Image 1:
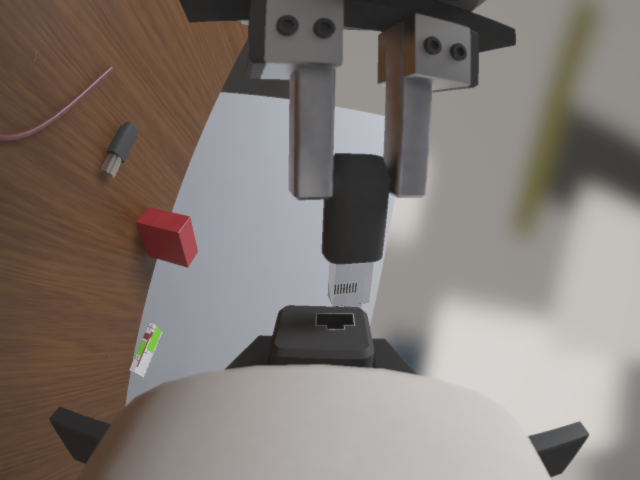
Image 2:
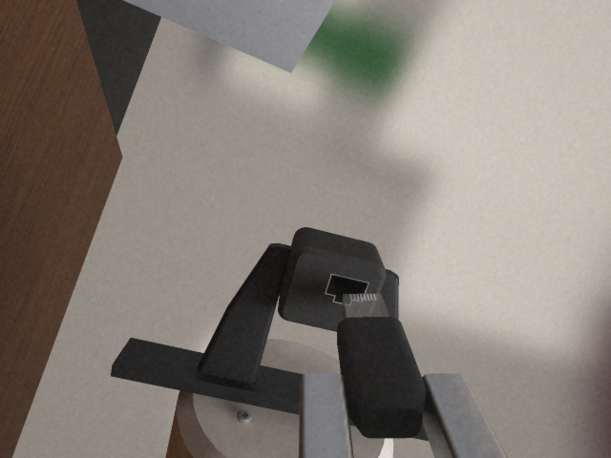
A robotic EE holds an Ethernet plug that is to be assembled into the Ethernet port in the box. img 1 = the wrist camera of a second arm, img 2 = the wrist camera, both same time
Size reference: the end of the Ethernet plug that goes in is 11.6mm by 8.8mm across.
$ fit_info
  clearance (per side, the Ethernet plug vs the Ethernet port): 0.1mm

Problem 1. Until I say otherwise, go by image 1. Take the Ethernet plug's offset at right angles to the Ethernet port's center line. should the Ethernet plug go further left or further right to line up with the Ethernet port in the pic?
further left
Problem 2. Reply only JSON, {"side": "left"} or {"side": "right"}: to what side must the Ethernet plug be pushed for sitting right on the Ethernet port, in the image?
{"side": "left"}
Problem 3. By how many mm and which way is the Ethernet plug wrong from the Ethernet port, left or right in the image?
3.8 mm right
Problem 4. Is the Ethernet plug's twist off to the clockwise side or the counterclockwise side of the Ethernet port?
counterclockwise
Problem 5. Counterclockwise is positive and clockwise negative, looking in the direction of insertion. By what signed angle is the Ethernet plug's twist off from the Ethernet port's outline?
+15°
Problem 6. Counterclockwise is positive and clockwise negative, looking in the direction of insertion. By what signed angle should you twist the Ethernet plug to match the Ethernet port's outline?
-15°
